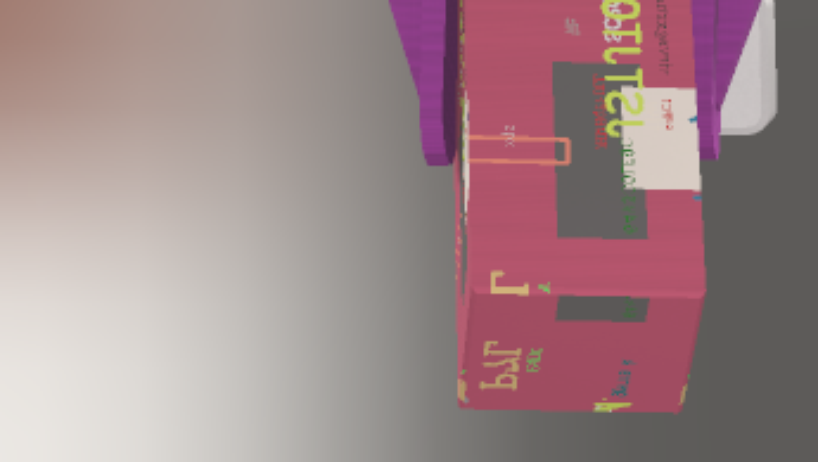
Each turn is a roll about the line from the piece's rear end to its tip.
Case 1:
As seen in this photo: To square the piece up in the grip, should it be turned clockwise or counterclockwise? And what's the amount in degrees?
11° counterclockwise
